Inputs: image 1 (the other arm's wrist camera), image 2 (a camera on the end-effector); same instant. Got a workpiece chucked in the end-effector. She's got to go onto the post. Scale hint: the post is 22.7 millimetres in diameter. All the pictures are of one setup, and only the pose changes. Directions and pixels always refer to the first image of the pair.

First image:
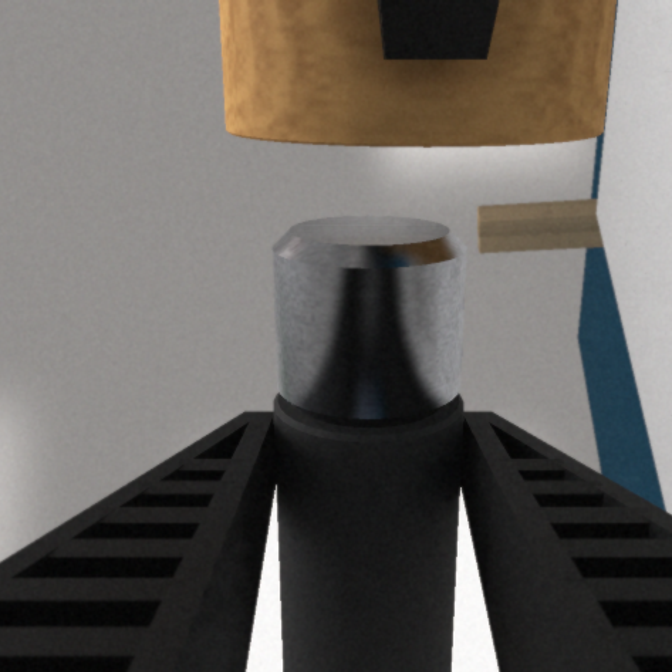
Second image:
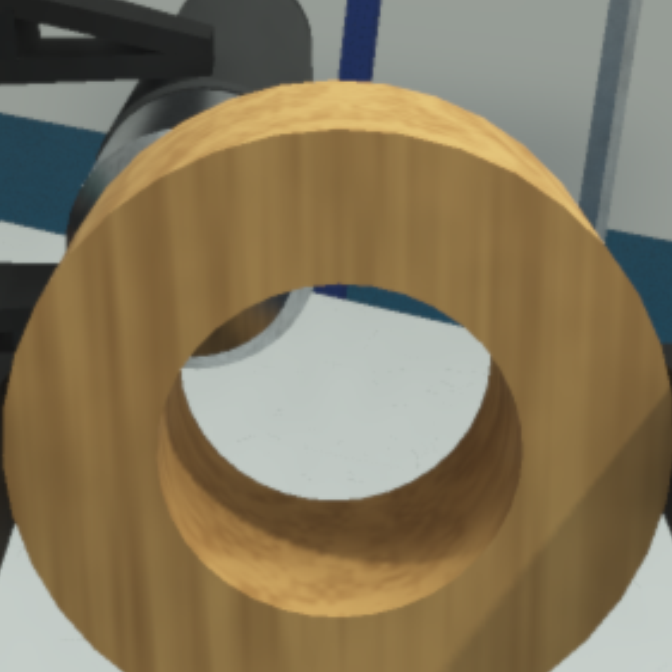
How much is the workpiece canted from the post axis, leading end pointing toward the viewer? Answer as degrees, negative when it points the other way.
-1

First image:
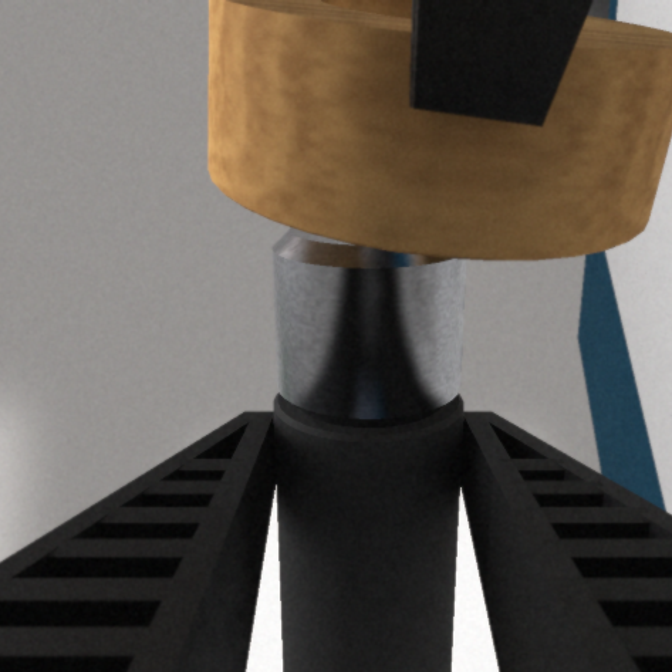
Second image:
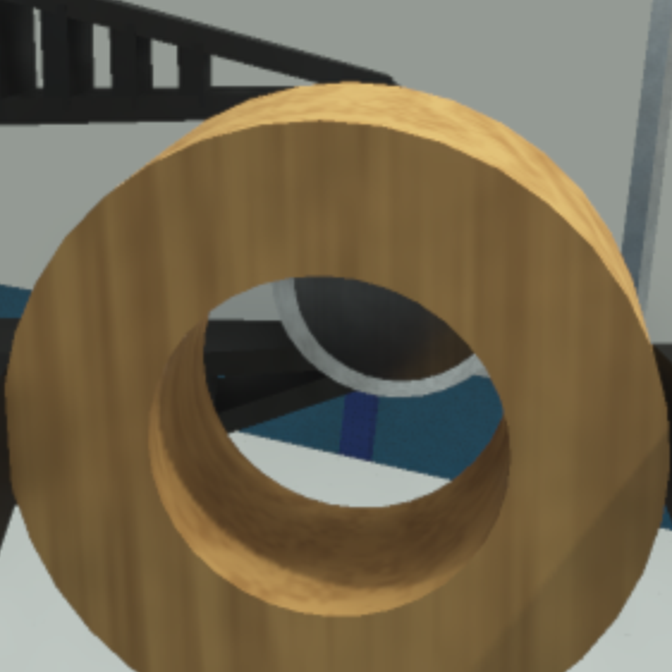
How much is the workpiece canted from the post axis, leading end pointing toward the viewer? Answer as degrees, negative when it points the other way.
-8

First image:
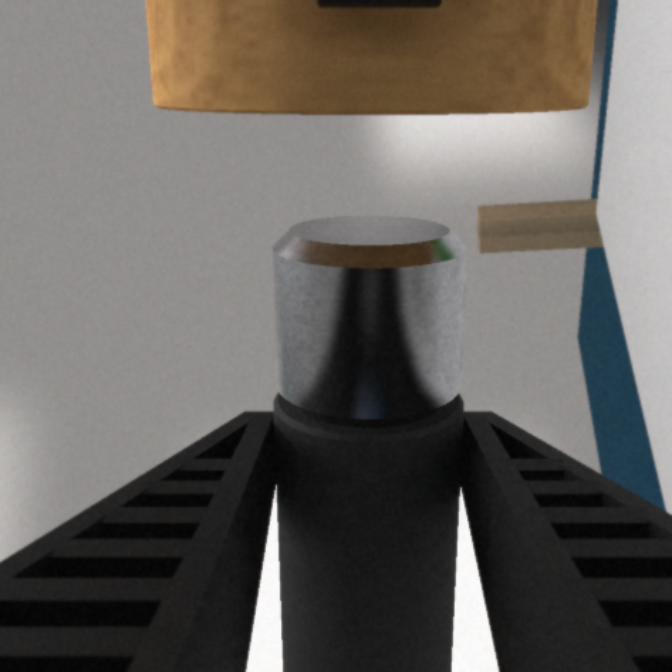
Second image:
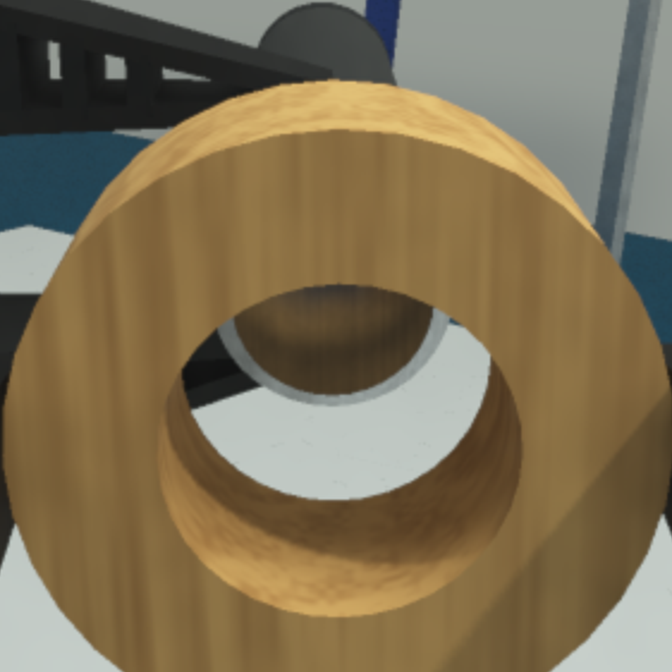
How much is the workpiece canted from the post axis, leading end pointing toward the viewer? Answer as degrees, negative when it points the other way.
0
